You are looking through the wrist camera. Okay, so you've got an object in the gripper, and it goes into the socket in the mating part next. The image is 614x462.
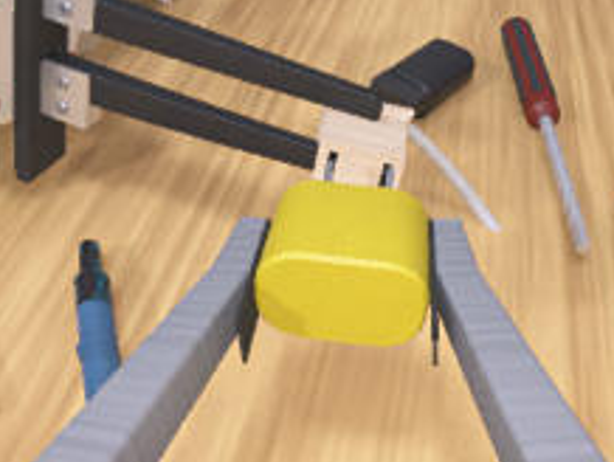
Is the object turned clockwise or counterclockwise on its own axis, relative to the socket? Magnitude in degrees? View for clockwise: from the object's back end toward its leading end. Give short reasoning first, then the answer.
Across its leading end, its midline runs from (326, 172) to (393, 179)
Matched to the socket, that would run from (327, 168) to (392, 183)
So it's rolled about 8° counterclockwise
So: counterclockwise, 8°
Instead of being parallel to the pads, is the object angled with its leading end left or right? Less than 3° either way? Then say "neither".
neither
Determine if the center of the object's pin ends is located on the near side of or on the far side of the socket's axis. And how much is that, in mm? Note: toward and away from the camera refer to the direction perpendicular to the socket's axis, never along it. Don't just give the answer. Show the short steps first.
Leading end at (359, 176), socket at (358, 170)
Gap along the axis ≈ 9.5 mm
Pushed straight in, it lands at (362, 153)
Its miss has a component of 17.2 px to the near side
Scale that way ≈ 3.8 px/mm
Offset = 17.2 / 3.8 = 4.5 mm
So: near side, 4.5 mm
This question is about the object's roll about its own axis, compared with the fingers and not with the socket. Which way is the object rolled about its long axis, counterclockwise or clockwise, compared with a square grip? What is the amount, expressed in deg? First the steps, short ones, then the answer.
Across its leading end, its midline runs from (326, 172) to (393, 179)
Square in the fingers, that would run from (326, 175) to (393, 176)
So it's rolled about 6° clockwise
So: clockwise, 6°
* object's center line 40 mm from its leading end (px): (340, 300)
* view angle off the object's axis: 32°
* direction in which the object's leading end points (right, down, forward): [0.03, -0.40, 0.92]
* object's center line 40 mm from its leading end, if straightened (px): (344, 301)
